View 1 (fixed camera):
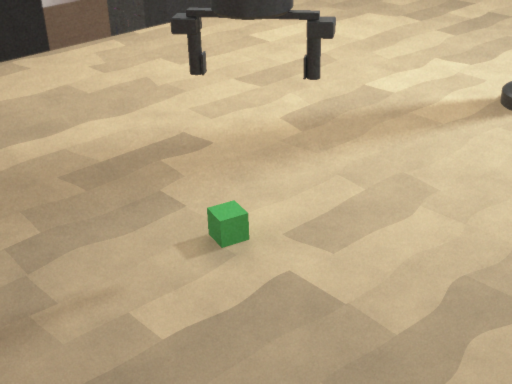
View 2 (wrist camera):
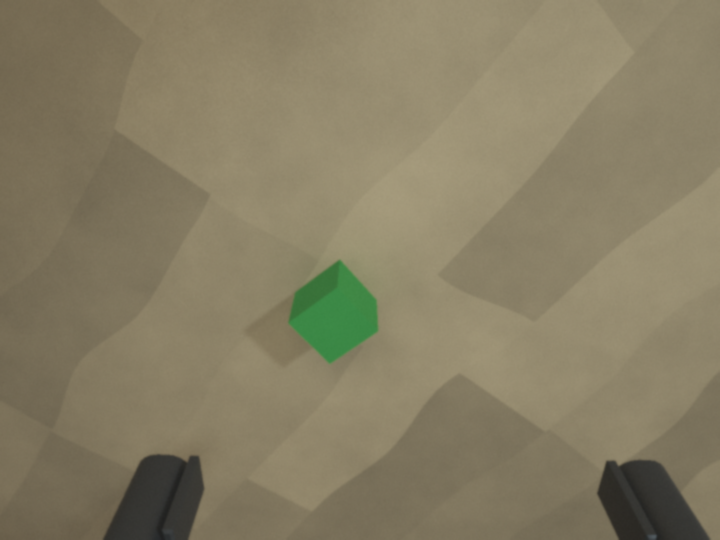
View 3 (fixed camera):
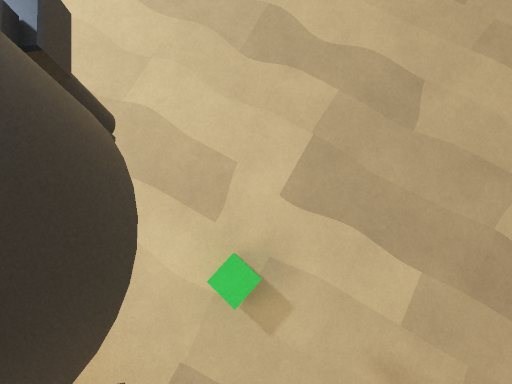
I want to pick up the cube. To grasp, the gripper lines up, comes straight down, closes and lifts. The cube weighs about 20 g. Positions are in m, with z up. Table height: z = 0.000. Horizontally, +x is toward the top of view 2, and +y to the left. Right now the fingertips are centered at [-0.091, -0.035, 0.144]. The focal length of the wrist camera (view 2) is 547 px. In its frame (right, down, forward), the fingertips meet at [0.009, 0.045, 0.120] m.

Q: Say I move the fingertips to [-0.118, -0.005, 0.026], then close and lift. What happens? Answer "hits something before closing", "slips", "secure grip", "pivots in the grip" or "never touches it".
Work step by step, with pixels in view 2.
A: Open fingertips: [214, 306] and [414, 309]
Their height above the table: 0.026 m
Way in: clear.
The fingers overlap it by 0.002 m from their tips.
They meet a corner or a slope.
That's too steep for friction to hold.
Answer: slips
